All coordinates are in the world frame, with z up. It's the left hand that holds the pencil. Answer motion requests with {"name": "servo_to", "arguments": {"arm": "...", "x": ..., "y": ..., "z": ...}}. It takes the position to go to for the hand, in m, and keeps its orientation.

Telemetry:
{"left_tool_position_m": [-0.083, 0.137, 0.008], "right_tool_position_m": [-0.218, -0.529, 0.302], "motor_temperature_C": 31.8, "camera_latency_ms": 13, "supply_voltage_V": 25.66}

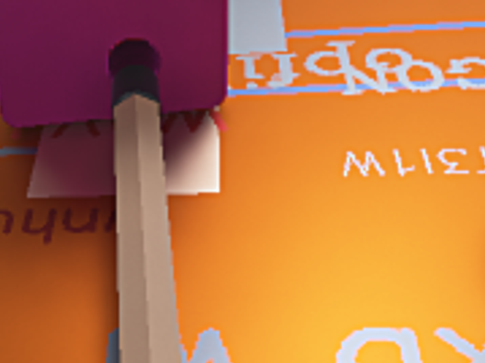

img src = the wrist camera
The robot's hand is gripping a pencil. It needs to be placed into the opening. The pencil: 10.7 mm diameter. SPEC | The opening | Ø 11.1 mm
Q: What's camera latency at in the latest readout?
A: 13 ms

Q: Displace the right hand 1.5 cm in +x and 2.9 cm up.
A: {"name": "servo_to", "arguments": {"arm": "right", "x": -0.203, "y": -0.529, "z": 0.331}}
